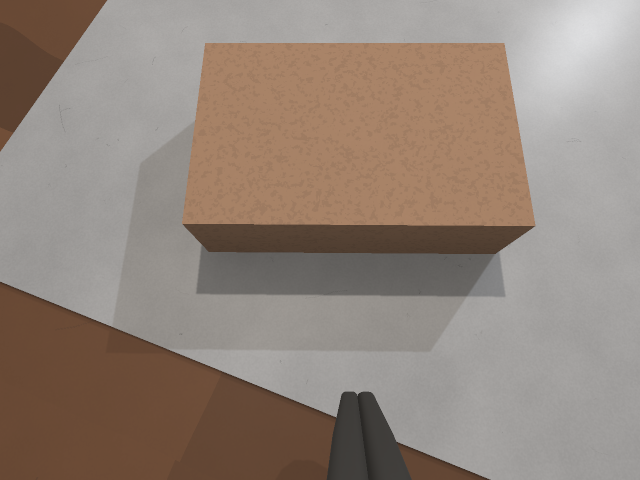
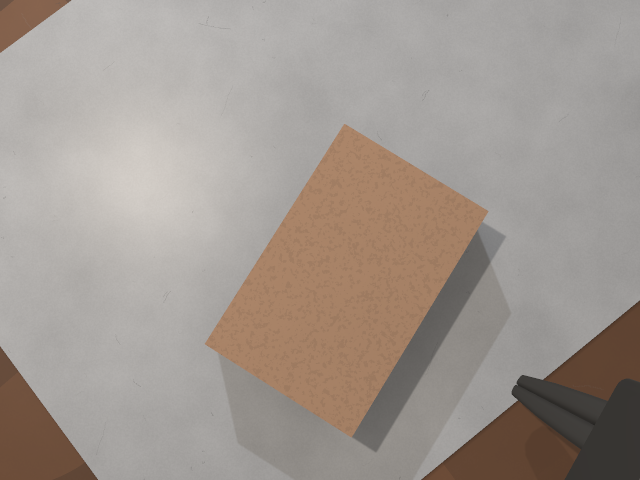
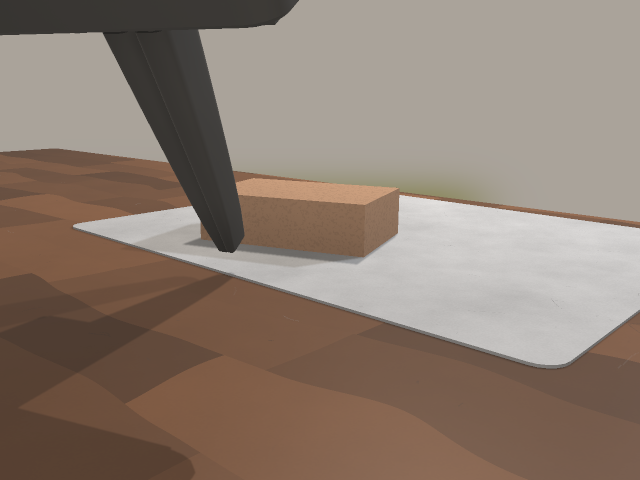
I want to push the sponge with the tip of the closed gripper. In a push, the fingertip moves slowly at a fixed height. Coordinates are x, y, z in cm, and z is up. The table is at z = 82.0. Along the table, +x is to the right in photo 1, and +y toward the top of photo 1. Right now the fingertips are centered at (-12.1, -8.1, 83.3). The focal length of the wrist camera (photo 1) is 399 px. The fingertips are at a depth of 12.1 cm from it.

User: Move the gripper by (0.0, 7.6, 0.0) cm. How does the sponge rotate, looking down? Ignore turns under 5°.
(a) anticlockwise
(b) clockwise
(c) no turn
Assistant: c

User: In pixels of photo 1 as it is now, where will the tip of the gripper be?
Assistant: (350, 183)

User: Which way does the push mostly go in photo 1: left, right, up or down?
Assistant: up
